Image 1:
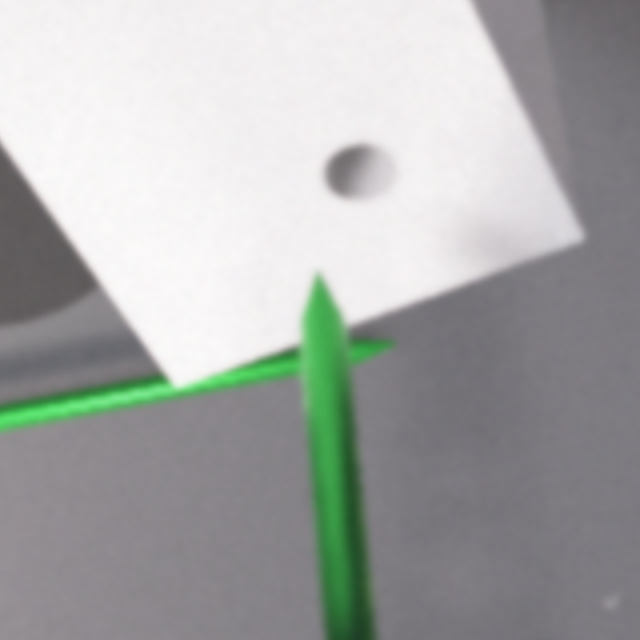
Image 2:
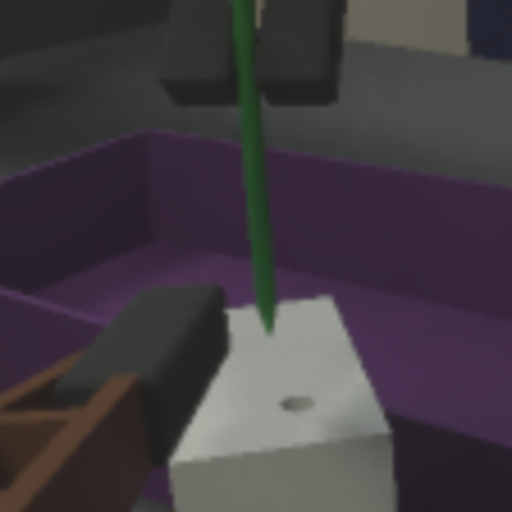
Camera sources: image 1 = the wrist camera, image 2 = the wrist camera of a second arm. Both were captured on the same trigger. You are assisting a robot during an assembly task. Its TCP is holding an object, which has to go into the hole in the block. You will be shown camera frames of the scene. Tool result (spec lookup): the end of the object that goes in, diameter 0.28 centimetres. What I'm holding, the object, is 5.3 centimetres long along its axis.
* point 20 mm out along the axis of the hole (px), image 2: (284, 264)
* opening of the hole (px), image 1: (360, 172)
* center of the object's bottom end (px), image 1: (317, 271)
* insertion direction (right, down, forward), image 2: [0.02, 0.93, 0.37]
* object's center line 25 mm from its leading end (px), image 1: (347, 599)
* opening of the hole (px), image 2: (297, 403)
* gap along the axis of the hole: 9.3 mm
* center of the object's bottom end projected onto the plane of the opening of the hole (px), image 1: (308, 165)
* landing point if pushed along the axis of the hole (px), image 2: (276, 399)
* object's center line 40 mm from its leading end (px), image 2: (245, 38)
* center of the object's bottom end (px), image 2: (270, 337)
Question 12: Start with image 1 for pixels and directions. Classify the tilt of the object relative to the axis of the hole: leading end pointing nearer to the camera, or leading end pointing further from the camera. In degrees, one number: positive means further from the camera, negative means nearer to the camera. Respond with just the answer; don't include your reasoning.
0
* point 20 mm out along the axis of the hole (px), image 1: (385, 409)
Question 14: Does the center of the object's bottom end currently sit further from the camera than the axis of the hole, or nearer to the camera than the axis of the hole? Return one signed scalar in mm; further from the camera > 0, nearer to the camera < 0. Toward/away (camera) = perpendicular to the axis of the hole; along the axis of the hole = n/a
-1.0
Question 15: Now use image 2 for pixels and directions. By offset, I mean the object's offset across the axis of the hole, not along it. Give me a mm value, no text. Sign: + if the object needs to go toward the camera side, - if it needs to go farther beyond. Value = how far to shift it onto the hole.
1.7
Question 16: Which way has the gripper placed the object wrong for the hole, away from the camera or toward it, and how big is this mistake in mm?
Away from the camera, 1.7 mm.
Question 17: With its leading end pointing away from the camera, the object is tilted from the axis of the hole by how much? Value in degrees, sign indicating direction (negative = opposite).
0
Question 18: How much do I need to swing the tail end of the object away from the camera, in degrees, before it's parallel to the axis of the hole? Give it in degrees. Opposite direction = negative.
0
